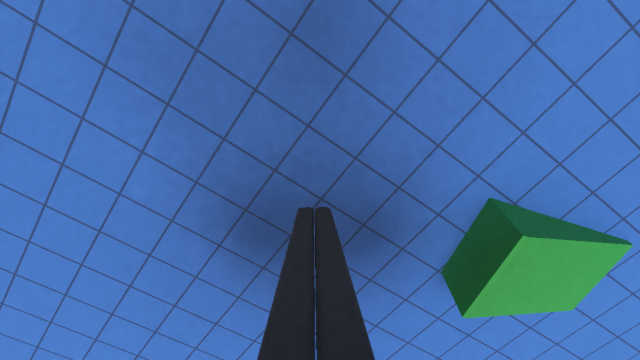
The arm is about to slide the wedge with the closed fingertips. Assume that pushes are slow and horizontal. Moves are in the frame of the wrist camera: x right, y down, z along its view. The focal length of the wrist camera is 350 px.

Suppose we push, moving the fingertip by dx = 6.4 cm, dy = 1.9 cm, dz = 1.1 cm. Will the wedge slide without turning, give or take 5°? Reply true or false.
true

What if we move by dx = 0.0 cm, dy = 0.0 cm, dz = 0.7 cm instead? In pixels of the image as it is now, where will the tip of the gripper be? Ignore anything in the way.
[314, 218]

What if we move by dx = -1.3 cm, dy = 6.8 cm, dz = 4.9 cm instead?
[287, 355]
